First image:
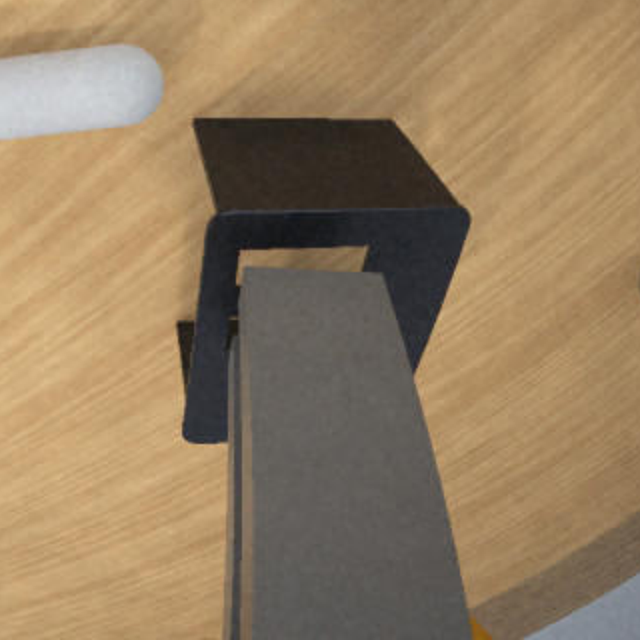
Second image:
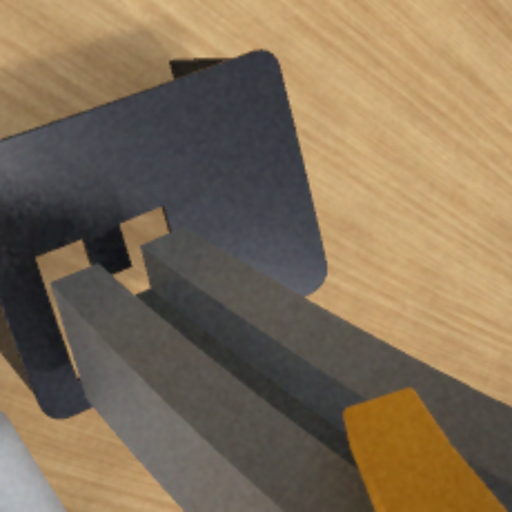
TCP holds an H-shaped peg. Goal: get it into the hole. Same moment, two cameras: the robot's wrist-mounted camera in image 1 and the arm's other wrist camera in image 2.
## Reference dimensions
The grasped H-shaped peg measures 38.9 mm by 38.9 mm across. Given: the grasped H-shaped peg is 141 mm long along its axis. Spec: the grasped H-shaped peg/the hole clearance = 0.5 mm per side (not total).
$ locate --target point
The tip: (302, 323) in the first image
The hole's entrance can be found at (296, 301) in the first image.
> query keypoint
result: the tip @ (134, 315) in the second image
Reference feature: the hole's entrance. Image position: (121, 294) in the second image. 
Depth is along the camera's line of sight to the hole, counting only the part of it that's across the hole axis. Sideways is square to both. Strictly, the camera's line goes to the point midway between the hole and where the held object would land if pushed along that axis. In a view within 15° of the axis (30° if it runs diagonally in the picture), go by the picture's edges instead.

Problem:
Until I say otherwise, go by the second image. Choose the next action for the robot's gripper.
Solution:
Tilt the H-shaped peg's tail end 8 degrees toward the top of the picture, pivoting on its tip. Move the H-shaped peg 2 mm right and 2 mm toward the top of the picture. Then push it straight in.
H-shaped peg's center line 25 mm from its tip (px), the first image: (310, 386)
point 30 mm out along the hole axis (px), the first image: (320, 372)
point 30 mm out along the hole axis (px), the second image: (172, 326)
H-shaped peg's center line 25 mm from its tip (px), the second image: (182, 357)
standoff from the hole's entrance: 12 mm
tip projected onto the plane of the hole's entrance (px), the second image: (115, 302)
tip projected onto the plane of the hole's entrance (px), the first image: (292, 295)
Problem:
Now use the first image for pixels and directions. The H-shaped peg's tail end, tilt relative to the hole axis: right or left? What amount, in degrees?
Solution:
left, 7 degrees
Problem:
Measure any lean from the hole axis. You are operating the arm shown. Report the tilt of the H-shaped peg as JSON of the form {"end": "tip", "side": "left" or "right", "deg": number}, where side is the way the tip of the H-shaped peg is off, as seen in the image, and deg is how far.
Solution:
{"end": "tip", "side": "right", "deg": 7}
